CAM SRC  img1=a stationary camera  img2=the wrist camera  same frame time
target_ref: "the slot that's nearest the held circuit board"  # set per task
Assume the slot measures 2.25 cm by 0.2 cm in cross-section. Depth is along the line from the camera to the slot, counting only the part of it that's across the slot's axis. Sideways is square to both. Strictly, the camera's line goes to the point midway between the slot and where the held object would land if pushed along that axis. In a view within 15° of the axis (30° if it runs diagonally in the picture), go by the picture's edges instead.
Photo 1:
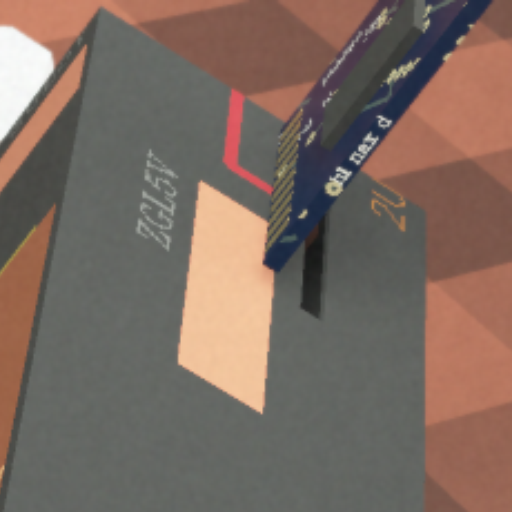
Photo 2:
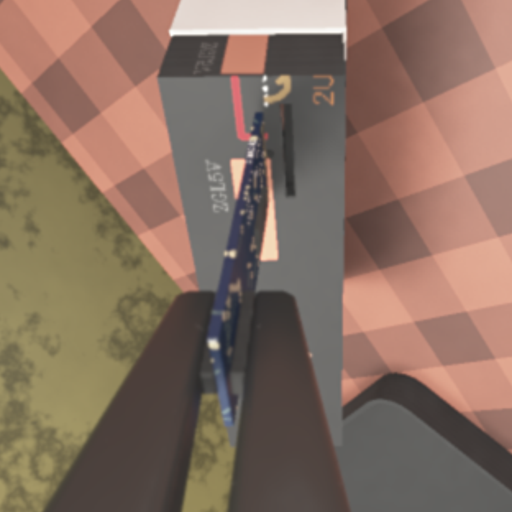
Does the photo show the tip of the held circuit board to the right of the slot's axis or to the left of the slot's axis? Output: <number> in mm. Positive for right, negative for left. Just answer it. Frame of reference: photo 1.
-5.0
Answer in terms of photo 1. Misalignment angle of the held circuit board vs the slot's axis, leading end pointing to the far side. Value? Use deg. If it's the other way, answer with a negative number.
2
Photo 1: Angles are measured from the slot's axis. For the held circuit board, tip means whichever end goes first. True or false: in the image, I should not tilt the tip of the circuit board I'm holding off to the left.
False
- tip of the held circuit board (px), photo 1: x=278, y=200
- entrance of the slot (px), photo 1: x=316, y=243
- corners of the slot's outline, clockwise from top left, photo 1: x=311, y=173, x=329, y=184, x=321, y=319, x=302, y=307
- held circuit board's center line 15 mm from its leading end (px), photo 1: x=375, y=74
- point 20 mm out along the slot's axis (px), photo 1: x=458, y=78
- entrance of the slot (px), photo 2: x=288, y=153
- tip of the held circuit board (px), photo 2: x=262, y=158
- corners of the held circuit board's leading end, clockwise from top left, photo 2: x=255, y=111, x=263, y=111, x=269, y=200, x=262, y=200
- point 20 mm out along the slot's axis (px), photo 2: x=284, y=210
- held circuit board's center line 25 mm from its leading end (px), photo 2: x=248, y=236
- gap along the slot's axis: 1.7 mm
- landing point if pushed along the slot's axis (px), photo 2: x=263, y=154
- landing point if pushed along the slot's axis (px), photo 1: x=267, y=214
